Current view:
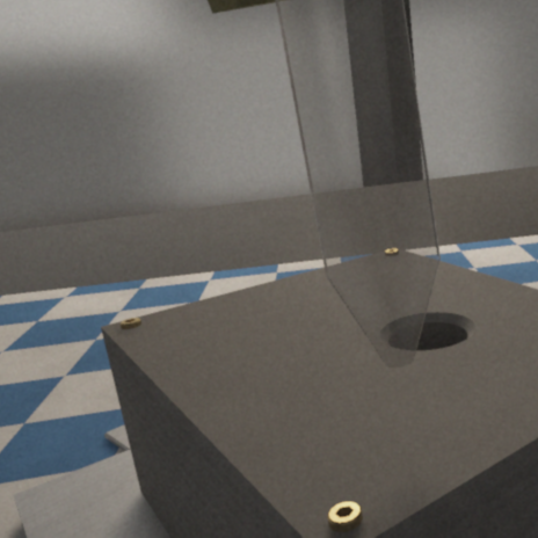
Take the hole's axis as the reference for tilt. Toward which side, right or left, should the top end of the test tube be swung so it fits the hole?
right
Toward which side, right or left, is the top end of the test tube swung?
left
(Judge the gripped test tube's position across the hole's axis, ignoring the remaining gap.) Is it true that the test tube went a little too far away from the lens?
No
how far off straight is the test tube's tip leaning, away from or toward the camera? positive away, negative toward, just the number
-5°
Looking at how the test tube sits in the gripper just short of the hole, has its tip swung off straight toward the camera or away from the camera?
Its tip has swung 5° toward the camera.
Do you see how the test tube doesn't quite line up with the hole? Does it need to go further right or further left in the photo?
It needs to go further right.
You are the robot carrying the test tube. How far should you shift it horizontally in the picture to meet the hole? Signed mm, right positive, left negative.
+5.7 mm
